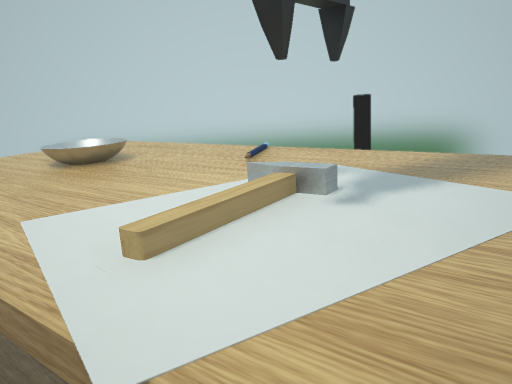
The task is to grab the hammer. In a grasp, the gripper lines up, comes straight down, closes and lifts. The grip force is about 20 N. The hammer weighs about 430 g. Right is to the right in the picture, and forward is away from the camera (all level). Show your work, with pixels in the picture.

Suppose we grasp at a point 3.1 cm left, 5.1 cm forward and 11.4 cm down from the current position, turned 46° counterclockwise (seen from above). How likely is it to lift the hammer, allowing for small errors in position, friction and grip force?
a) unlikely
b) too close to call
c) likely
Open fingertips: [267, 177] and [288, 194]
Their height above the table: 0.6 cm
Way in: clear.
The fingers overlap it by 1.9 cm from their tips.
They meet a corner or a slope.
That's too steep for friction to hold.
Answer: a
